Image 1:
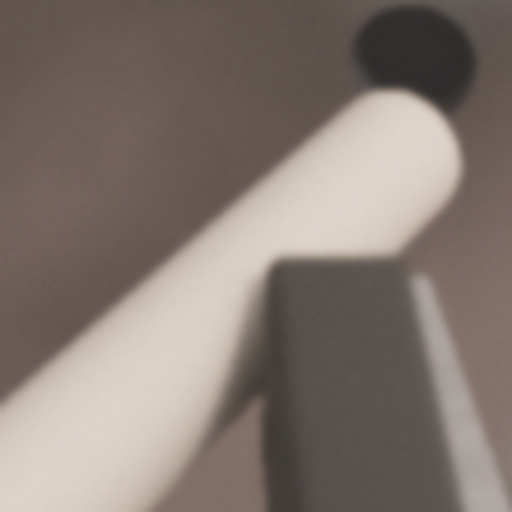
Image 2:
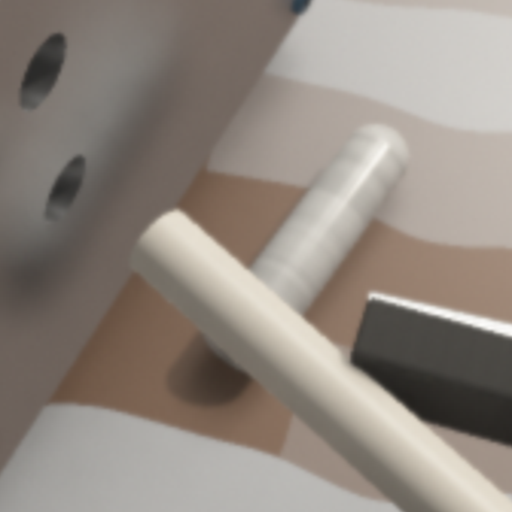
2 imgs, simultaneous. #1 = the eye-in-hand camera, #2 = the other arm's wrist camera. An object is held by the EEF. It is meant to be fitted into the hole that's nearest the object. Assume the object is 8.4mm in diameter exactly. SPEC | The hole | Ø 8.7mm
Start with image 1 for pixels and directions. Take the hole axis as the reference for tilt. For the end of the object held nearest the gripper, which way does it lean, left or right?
left

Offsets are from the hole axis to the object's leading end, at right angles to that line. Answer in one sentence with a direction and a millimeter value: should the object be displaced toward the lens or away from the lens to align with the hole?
It should be displaced 1.5 mm toward the lens.
